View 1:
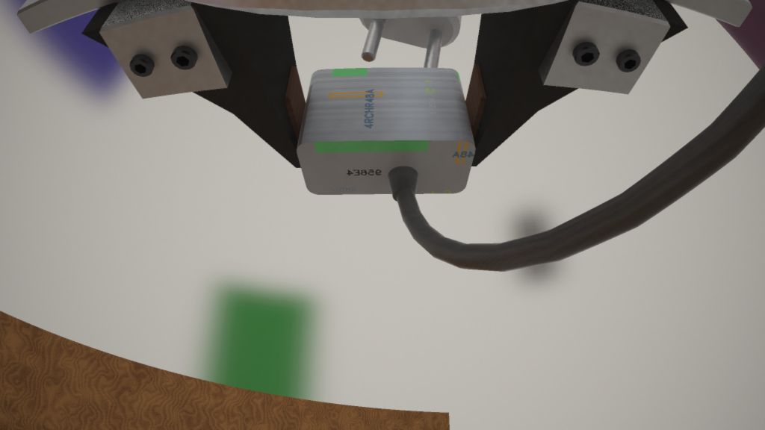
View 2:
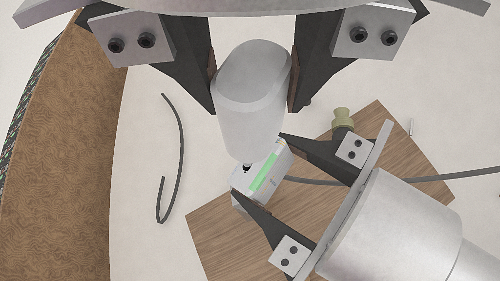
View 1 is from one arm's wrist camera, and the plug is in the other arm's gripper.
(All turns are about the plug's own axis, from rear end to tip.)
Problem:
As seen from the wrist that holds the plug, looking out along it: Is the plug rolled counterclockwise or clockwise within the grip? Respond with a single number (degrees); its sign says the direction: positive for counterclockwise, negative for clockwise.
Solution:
-26
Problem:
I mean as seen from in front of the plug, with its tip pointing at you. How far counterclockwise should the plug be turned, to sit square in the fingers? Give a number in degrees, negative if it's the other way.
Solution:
-26
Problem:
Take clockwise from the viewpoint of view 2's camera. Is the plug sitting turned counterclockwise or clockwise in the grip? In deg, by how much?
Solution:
clockwise, 26°
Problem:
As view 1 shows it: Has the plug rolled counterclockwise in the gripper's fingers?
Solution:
yes
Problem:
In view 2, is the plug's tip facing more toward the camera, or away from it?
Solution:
away
